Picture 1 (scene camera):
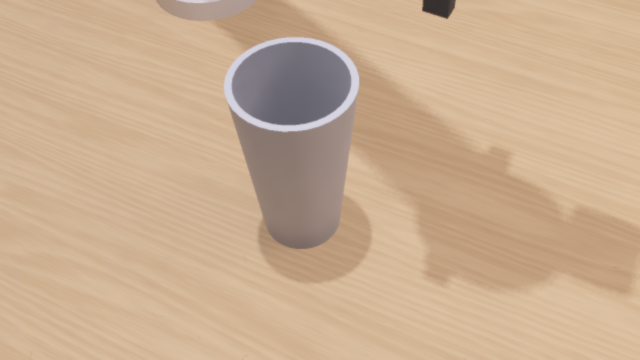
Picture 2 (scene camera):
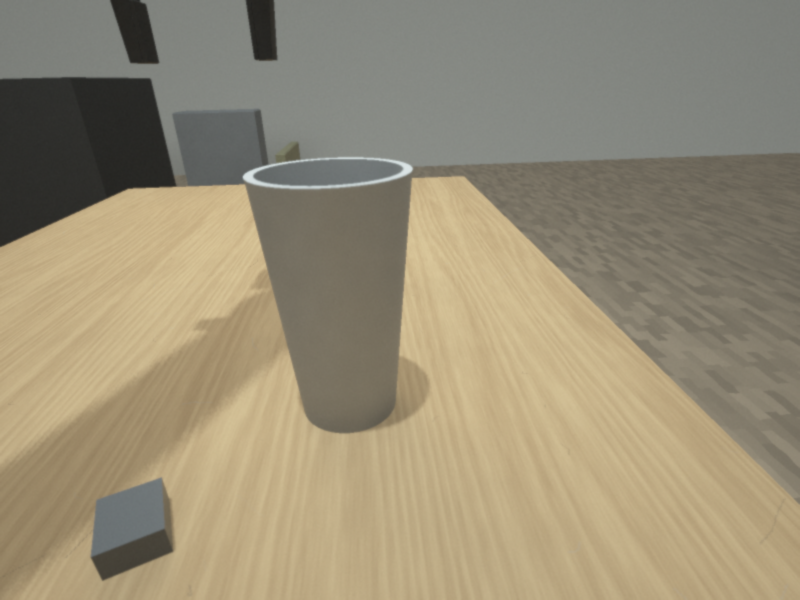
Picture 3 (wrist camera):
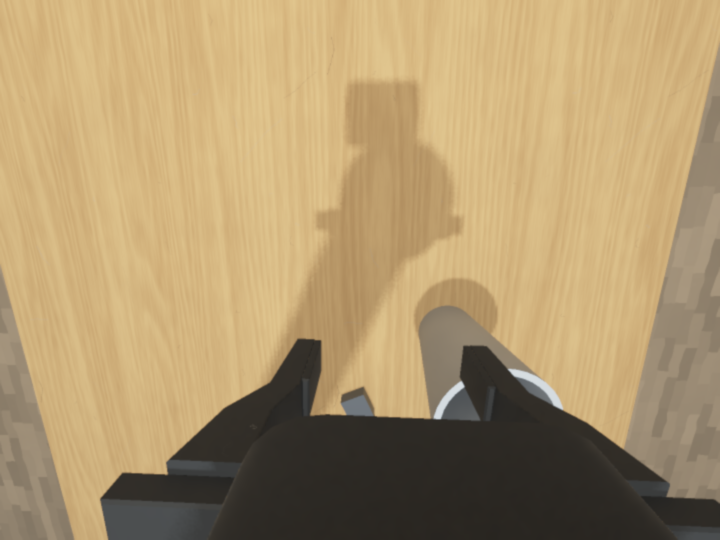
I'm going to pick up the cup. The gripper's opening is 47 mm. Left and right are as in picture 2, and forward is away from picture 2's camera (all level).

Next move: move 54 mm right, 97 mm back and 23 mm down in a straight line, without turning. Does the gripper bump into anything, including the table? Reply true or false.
false
